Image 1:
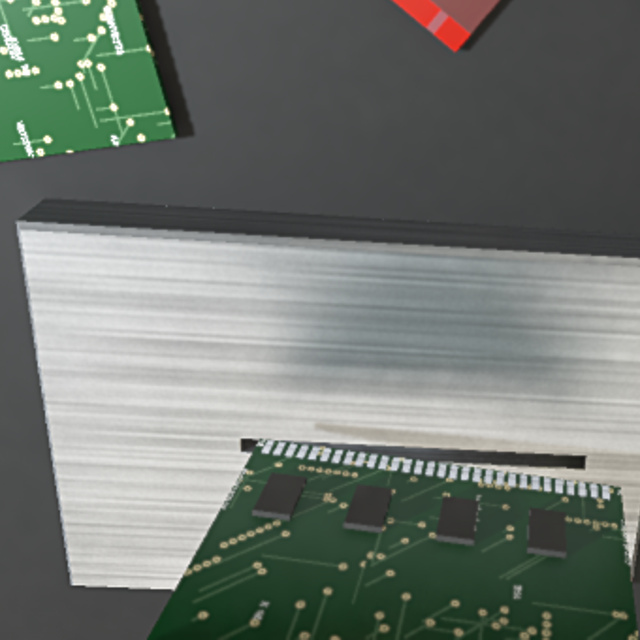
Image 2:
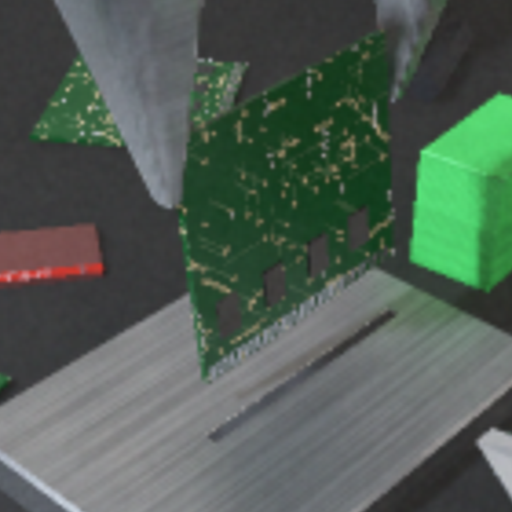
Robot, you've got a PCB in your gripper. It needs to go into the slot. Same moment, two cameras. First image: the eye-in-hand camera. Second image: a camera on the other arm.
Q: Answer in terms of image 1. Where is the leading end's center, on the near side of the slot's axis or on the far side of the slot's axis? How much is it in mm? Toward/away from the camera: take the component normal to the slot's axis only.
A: near side, 6.4 mm
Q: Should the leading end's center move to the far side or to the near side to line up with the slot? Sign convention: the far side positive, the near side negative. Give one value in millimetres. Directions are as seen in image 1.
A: +6.4
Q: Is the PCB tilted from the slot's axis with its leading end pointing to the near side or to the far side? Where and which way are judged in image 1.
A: far side
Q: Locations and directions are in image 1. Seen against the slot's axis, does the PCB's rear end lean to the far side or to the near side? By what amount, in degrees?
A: near side, 4 degrees
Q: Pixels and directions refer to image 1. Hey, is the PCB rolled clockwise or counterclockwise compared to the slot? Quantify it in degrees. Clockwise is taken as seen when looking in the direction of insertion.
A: clockwise, 2 degrees
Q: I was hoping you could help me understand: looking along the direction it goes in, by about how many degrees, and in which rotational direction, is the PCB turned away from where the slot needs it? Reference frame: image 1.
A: 2° clockwise
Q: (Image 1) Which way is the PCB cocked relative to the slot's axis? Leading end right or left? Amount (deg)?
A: right, 5 degrees
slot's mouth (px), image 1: (414, 454)
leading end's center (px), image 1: (439, 465)
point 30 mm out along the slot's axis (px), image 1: (398, 583)
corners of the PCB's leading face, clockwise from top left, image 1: (266, 438), (614, 485), (612, 493), (266, 446)
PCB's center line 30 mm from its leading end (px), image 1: (411, 597)
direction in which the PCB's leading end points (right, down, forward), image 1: [0.06, -0.30, 0.95]
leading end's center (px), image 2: (303, 315)
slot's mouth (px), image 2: (308, 371)
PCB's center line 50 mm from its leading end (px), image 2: (287, 123)
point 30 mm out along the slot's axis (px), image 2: (313, 262)
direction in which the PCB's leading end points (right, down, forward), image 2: [0.07, 0.80, 0.59]
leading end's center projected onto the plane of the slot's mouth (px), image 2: (301, 350)
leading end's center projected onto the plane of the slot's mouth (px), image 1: (442, 428)
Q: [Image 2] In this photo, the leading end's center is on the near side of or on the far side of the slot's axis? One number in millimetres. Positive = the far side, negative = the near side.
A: +7.7
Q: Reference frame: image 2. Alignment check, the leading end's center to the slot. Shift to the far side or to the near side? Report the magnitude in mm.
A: near side, 7.7 mm
